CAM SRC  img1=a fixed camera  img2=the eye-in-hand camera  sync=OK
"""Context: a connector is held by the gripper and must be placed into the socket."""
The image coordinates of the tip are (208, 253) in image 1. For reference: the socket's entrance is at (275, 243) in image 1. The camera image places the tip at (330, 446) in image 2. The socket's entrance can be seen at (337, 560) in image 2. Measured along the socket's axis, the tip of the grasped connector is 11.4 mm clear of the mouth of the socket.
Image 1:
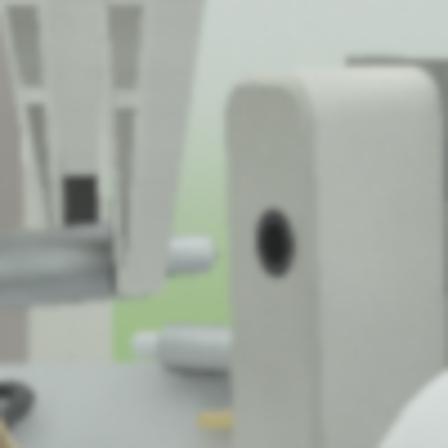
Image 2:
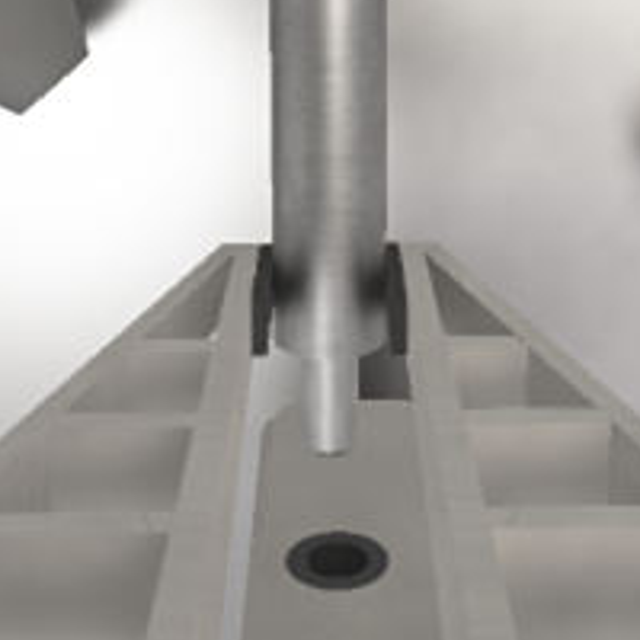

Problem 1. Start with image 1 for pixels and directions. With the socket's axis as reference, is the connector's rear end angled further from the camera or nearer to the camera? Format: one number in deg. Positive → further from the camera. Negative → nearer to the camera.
0
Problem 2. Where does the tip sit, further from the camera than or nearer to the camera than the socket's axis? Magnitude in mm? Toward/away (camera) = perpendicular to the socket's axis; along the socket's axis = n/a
1 mm nearer
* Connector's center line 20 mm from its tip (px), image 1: (84, 263)
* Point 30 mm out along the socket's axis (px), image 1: (90, 258)
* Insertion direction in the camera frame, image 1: [0.82, -0.07, 0.57]
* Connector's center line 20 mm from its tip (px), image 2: (329, 244)
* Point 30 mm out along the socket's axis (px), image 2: (335, 260)
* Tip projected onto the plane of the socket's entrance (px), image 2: (330, 556)
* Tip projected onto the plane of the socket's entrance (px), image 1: (277, 247)
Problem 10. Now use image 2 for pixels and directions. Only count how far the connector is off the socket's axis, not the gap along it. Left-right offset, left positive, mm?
1 mm
